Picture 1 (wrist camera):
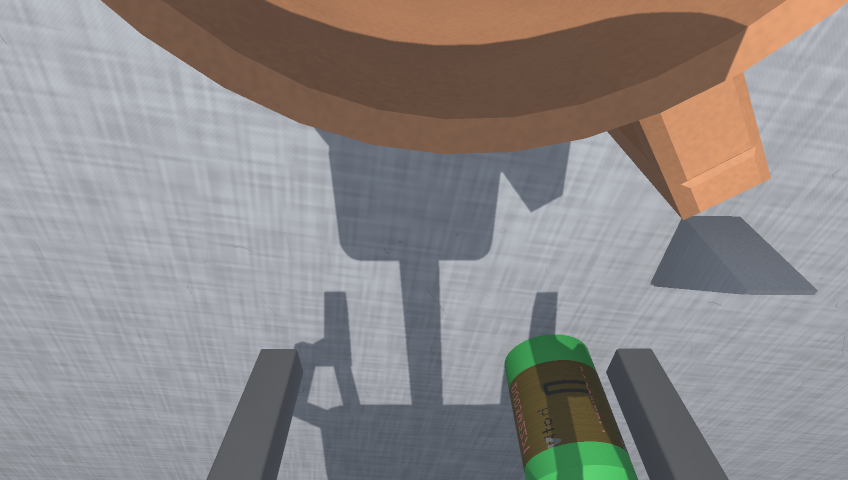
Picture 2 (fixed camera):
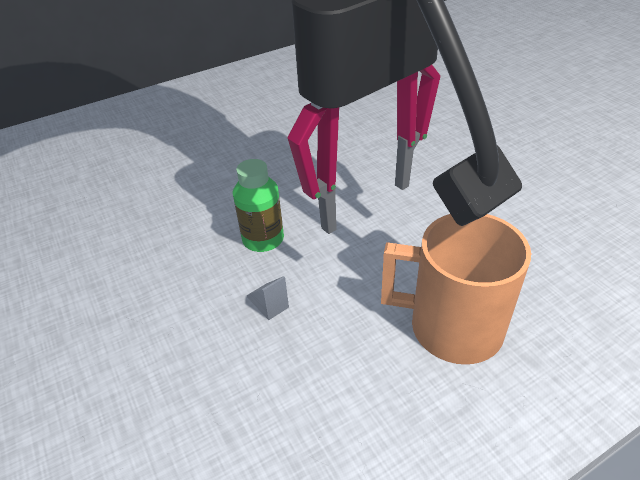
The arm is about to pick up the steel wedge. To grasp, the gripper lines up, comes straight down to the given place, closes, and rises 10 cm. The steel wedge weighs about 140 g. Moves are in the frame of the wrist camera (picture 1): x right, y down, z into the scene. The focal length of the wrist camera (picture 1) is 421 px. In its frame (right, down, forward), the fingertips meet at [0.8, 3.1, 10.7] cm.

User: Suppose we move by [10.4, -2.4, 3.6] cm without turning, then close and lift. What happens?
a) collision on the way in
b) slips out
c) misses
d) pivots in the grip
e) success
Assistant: e

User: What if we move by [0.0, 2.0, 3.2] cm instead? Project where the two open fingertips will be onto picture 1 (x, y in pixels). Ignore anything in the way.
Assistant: [328, 394] and [568, 394]

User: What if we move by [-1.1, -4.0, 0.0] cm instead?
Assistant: [257, 203] and [568, 204]
